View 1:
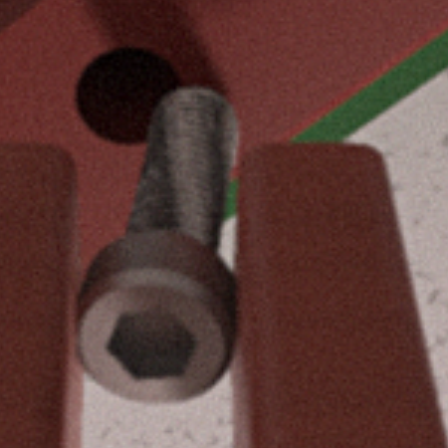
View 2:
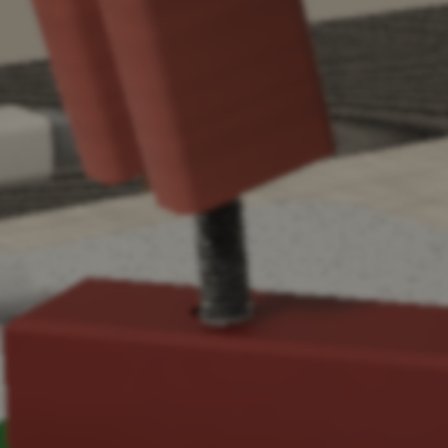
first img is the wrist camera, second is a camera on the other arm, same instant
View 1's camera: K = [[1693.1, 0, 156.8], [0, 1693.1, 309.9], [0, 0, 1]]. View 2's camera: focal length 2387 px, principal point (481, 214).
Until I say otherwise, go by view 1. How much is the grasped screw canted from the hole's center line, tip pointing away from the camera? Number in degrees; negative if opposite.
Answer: -0.1

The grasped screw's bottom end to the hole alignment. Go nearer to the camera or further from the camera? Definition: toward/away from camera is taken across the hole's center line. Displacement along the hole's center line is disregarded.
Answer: Nearer

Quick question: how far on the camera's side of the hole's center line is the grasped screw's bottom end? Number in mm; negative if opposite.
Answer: -2

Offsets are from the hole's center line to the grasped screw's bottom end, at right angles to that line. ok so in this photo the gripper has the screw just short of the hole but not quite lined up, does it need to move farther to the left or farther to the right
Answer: farther to the left

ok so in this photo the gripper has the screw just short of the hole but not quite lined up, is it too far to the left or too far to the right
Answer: too far to the right

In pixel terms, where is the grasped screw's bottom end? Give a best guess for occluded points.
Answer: (196, 124)

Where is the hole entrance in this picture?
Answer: (129, 97)

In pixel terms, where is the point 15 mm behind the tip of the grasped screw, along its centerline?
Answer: (172, 239)

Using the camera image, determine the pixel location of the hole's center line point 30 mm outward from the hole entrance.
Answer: (122, 353)

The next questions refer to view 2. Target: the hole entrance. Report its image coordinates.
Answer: (223, 310)

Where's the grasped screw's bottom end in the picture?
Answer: (227, 319)

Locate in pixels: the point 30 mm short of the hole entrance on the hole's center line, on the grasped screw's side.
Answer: (214, 44)

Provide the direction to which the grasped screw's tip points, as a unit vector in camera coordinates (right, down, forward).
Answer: [0.07, 0.99, 0.15]

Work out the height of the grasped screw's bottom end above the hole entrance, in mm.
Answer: 0

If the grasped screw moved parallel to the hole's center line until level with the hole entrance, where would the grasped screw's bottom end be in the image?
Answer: (227, 323)

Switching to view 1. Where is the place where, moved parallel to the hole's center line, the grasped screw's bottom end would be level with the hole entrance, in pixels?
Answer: (195, 121)

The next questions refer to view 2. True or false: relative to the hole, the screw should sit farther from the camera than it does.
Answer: True

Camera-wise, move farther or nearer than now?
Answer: Farther
